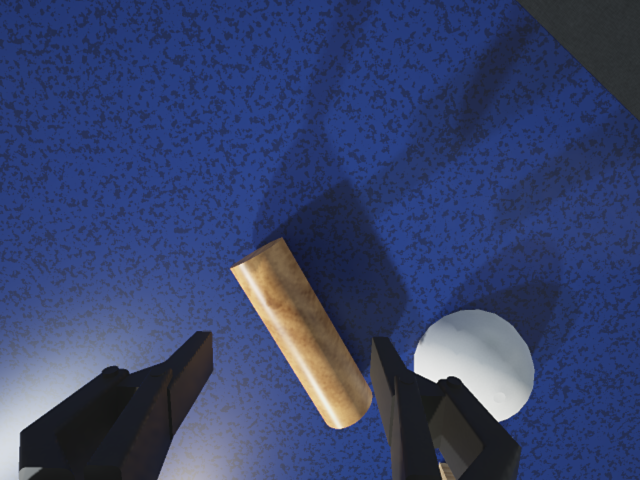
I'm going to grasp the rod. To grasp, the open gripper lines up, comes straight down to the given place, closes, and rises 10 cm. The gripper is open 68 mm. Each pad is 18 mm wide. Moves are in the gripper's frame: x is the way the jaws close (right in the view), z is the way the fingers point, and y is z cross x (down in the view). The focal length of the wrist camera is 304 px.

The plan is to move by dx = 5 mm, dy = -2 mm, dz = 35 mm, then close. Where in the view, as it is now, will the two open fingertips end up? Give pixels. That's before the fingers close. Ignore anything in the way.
(243, 314) and (369, 318)

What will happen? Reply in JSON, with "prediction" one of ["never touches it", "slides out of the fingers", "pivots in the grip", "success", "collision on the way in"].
{"prediction": "success"}
